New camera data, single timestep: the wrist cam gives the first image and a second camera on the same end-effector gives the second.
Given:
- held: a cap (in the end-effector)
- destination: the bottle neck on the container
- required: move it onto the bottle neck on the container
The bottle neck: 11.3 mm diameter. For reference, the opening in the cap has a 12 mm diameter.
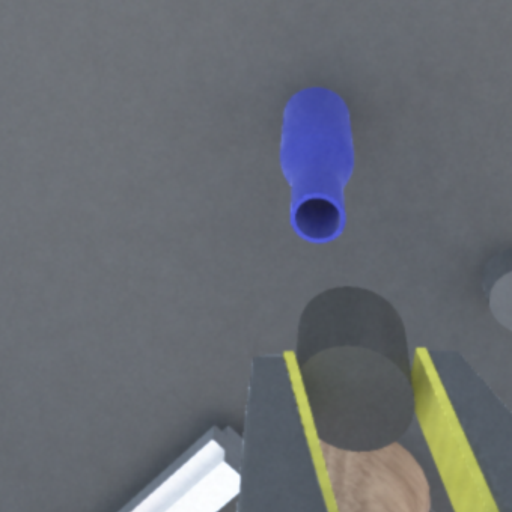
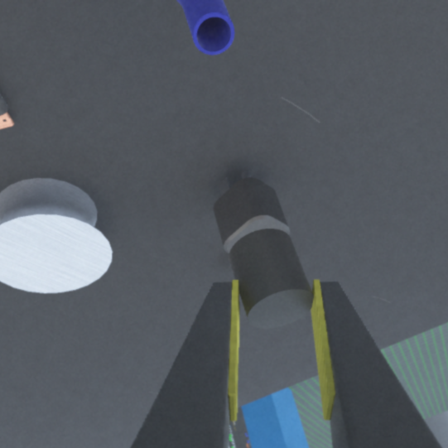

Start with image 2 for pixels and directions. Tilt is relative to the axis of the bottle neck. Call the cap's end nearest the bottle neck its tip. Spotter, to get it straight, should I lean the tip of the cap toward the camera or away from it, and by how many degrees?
Away from the camera, 2°
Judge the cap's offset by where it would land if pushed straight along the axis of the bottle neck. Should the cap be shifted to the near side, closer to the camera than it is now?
Yes
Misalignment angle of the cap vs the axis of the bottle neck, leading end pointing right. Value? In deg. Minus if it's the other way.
-1
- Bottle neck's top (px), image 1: (317, 218)
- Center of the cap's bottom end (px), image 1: (351, 333)
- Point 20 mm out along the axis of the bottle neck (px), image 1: (318, 262)
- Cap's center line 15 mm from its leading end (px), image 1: (352, 394)
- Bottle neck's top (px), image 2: (214, 34)
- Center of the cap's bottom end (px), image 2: (259, 249)
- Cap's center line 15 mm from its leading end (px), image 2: (279, 305)
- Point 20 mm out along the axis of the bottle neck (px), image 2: (230, 80)
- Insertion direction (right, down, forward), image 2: [-0.25, -0.83, 0.49]
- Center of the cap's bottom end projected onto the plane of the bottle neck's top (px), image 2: (203, 77)
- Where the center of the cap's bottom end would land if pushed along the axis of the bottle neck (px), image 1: (338, 167)
